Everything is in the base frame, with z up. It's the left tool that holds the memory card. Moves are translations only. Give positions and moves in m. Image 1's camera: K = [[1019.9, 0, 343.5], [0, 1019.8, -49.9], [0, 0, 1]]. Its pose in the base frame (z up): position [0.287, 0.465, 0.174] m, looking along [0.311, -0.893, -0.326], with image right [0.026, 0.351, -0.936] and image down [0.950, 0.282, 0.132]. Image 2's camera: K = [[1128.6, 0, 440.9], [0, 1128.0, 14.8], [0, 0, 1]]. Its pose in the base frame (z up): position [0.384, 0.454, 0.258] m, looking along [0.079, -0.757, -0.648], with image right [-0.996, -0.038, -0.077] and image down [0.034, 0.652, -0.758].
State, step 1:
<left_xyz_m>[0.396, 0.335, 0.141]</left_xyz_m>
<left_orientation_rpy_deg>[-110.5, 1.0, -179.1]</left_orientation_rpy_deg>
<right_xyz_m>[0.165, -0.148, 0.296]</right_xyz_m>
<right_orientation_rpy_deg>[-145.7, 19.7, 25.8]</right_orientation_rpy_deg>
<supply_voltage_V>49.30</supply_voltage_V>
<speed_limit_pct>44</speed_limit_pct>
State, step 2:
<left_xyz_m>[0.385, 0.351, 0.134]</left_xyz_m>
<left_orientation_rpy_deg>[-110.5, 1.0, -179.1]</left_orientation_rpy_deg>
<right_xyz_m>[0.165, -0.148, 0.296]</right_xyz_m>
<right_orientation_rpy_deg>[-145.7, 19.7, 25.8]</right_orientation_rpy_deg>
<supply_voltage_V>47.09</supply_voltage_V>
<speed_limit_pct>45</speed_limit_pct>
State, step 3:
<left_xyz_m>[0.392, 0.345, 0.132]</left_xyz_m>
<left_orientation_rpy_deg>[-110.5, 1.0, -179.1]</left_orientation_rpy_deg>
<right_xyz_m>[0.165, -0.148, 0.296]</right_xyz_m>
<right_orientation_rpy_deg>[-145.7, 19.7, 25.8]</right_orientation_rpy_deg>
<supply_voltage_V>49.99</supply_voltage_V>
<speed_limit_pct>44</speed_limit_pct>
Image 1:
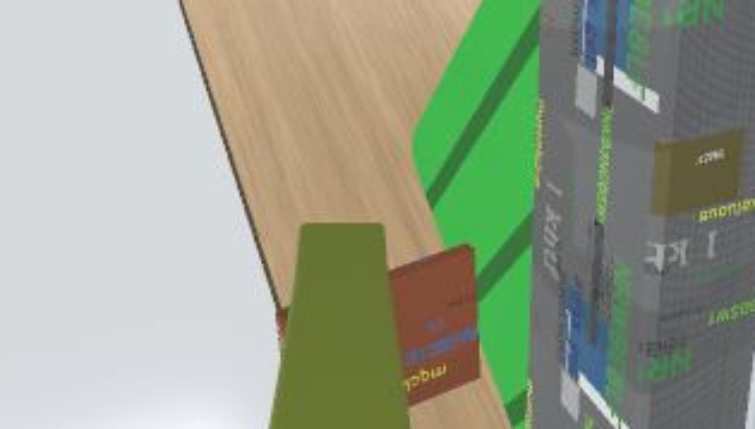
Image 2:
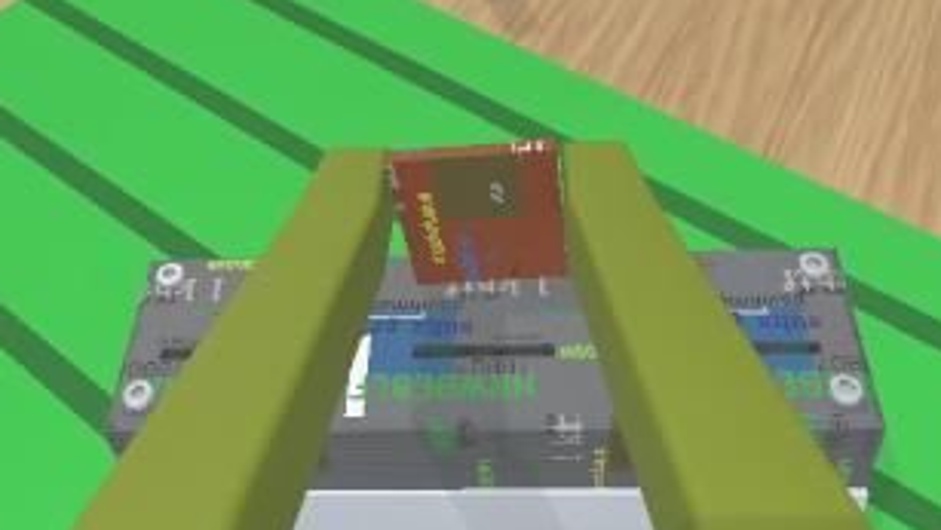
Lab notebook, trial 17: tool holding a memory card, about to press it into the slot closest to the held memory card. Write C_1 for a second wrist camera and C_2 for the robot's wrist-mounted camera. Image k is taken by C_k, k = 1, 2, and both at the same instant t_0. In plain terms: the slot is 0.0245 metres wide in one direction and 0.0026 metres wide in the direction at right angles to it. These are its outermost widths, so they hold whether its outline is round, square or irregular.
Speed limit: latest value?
44%
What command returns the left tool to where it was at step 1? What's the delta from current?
[0.004, -0.010, 0.009]
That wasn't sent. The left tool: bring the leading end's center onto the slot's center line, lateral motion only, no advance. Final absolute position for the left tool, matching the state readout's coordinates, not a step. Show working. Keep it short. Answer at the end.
Now at [0.392, 0.345, 0.132]
Move by [0.003, -0.001, 0.000]
x: 0.392 + 0.003 = 0.395
y: 0.345 - 0.001 = 0.344
z: 0.132 + 0.000 = 0.132
=> [0.395, 0.344, 0.132]
